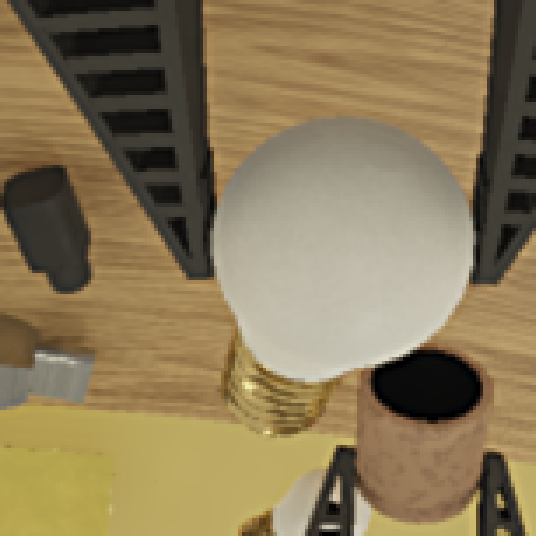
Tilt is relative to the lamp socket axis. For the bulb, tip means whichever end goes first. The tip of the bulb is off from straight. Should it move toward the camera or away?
toward

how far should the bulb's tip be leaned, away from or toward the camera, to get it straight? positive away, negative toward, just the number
-15.4°

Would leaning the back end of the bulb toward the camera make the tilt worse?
Yes

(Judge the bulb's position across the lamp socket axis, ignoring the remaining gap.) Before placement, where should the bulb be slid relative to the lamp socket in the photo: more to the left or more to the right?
It should be slid more to the right.

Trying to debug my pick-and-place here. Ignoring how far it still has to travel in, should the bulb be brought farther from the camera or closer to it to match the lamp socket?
Farther

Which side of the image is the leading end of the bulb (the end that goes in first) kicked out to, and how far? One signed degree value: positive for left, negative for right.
16.4°

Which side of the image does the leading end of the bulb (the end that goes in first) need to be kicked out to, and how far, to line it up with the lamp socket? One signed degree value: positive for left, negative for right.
-16.4°

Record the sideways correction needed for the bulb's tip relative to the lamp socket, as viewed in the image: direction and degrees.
Right, 16.4°
